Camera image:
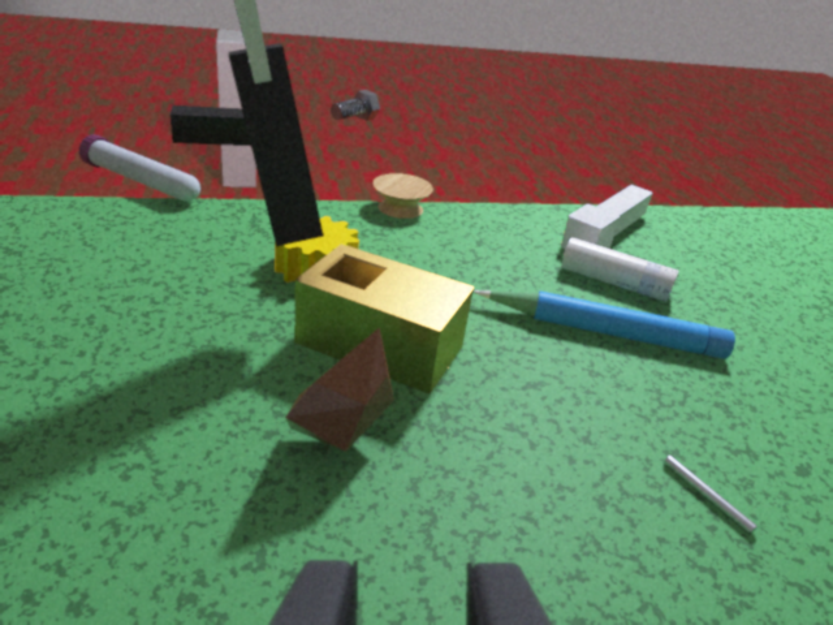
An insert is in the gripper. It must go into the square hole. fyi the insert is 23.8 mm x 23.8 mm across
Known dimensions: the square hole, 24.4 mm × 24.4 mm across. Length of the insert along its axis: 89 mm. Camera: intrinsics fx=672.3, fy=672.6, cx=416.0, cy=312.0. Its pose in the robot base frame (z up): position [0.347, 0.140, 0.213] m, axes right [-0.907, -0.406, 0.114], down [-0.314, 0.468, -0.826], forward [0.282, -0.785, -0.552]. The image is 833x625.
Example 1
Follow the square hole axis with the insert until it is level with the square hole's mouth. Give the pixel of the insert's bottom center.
[297, 255]

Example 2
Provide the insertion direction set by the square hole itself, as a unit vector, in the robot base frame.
[0.00, 0.00, -1.00]

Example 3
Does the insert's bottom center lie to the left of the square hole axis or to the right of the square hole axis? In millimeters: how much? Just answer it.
left, 28.7 mm

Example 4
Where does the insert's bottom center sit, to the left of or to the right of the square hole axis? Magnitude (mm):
left, 28.7 mm

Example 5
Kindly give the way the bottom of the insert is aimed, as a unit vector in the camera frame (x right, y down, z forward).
[0.14, 0.88, 0.45]

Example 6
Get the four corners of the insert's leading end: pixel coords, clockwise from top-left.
[273, 232], [318, 222], [324, 236], [276, 246]

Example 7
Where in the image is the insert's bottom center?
[298, 234]

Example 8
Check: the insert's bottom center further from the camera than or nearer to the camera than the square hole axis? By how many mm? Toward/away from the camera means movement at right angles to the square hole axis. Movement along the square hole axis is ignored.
further, 12.5 mm

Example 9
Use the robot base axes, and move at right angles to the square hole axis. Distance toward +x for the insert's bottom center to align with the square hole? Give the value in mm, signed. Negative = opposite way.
-31.1

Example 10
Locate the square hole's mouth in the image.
[353, 271]

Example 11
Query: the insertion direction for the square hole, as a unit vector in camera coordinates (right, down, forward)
[-0.11, 0.83, 0.55]

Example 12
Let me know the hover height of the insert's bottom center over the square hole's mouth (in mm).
12.4 mm

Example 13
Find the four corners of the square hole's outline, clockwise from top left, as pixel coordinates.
[320, 274], [344, 254], [385, 268], [363, 288]

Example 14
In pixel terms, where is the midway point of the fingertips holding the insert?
[261, 77]

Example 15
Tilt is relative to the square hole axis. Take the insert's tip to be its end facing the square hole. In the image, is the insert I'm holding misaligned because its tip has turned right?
Yes

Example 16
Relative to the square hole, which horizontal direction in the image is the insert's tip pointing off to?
Right

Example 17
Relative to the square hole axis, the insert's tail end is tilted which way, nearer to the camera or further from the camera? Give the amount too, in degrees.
further, 8.4°
